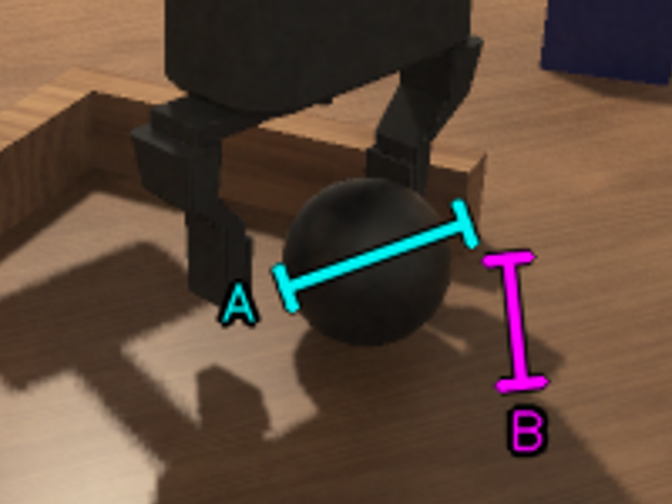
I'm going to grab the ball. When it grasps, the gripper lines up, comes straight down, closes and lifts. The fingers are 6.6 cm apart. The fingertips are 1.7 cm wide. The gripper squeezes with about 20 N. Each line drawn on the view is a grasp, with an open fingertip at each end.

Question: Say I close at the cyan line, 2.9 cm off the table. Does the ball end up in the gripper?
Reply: Yes.
